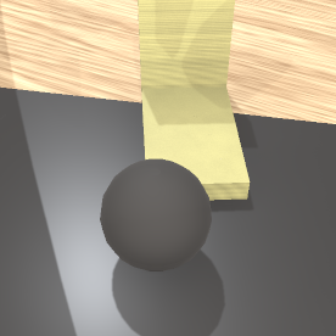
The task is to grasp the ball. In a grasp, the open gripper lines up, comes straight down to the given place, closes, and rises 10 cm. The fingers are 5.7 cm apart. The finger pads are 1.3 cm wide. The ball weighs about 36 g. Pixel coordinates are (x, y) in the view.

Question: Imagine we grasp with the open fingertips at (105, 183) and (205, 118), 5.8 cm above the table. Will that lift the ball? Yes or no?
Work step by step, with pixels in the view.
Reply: Way in: clear.
Between the pads: nothing. They close 0.9 cm short of it.
Answer: No
